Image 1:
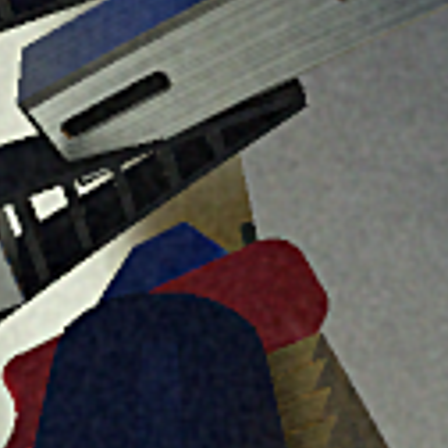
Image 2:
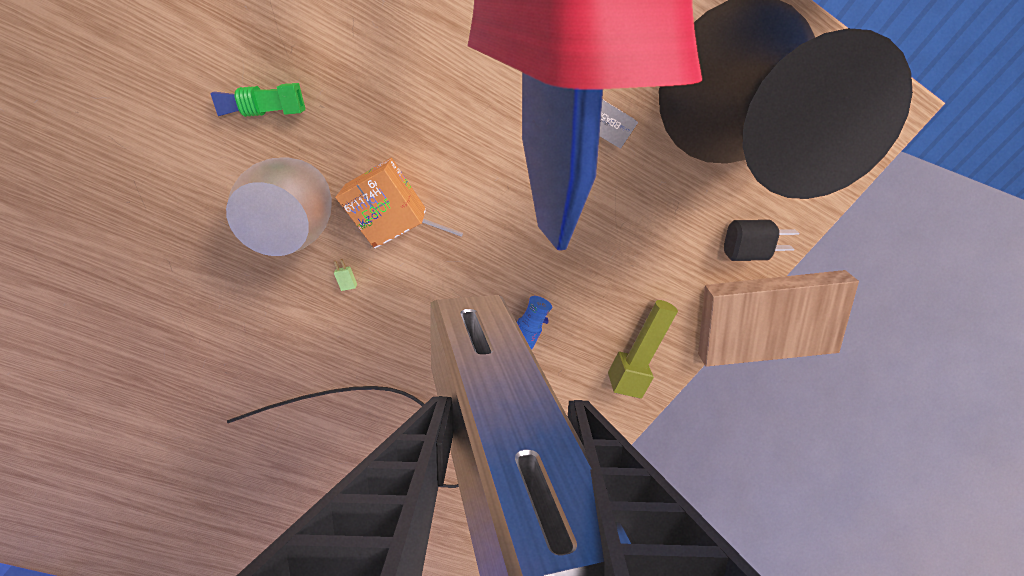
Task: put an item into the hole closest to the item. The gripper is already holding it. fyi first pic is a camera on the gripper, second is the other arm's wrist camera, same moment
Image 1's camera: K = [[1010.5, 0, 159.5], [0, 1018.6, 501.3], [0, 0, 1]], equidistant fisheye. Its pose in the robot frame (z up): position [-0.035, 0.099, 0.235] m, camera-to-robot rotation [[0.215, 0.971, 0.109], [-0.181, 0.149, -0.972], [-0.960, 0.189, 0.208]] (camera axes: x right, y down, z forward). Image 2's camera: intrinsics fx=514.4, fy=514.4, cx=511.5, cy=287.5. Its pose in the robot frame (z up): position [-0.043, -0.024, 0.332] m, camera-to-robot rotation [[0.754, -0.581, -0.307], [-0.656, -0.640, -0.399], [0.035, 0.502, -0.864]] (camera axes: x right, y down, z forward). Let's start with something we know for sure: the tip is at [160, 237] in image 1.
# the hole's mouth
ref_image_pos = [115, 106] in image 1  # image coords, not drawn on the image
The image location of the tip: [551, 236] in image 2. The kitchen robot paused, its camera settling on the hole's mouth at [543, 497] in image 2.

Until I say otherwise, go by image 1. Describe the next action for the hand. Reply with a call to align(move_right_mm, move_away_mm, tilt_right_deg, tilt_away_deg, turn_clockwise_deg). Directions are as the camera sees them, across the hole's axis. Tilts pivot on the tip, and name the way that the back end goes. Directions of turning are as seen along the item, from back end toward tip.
align(-5.9, 4.2, 4, 3, 0)
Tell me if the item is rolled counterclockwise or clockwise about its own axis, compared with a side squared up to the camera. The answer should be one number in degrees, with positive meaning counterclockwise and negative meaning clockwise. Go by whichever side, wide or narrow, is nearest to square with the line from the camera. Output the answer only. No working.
30.3
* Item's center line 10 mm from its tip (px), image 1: [160, 274]
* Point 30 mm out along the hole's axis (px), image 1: [120, 190]
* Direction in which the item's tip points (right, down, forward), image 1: [0.00, -0.75, 0.66]
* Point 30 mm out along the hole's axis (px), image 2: [560, 368]
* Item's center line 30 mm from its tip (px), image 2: [560, 20]
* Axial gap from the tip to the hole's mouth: 0.0502 m
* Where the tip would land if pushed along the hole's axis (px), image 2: [526, 469]
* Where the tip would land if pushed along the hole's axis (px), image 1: [143, 85]
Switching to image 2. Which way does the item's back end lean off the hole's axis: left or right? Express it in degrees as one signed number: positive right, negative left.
-3.5
